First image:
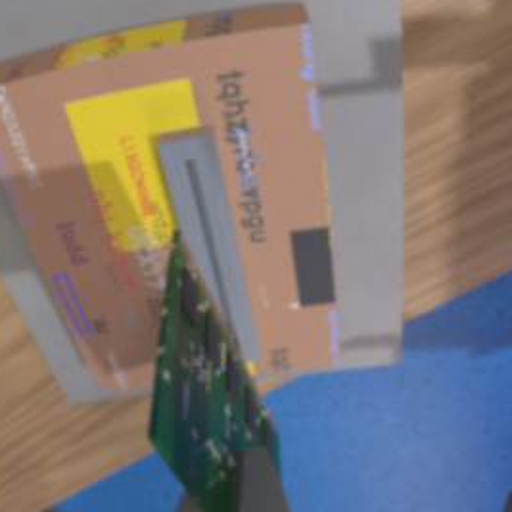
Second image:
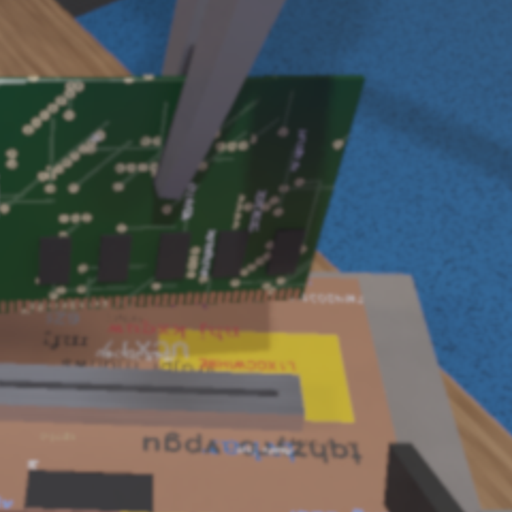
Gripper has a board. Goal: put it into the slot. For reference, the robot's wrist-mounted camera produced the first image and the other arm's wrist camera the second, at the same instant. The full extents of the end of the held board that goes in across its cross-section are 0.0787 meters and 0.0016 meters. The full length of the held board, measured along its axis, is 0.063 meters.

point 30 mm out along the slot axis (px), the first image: [214, 333]
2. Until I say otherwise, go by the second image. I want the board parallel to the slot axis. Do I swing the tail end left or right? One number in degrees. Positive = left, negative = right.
3
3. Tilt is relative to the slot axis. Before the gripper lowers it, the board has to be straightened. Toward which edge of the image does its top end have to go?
Left
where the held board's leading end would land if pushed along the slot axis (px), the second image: [145, 403]
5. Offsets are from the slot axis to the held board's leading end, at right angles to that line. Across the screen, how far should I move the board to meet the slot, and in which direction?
2.4 mm to the left
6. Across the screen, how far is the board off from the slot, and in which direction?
2.4 mm to the right
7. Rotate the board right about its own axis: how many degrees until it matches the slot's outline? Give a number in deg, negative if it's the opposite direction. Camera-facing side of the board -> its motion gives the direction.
-10
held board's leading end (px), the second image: [150, 304]
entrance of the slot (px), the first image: [216, 266]
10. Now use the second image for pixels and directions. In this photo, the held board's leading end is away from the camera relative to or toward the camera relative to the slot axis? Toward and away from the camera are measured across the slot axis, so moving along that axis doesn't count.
toward
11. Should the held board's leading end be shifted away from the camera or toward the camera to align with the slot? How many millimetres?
away, 5.4 mm
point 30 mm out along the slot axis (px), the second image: [140, 310]
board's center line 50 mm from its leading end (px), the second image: [174, 133]
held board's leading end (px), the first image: [232, 343]
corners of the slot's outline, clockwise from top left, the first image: [186, 162], [195, 161], [240, 349], [233, 350]
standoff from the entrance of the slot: 37.0 mm
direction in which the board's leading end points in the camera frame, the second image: [-0.07, 0.72, 0.69]
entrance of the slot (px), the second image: [137, 388]
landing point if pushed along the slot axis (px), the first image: [232, 259]
